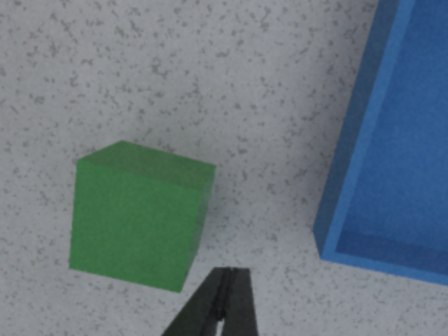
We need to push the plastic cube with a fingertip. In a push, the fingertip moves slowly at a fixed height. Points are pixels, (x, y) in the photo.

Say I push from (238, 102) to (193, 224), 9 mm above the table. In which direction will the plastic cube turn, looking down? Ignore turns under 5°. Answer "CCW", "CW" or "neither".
CW
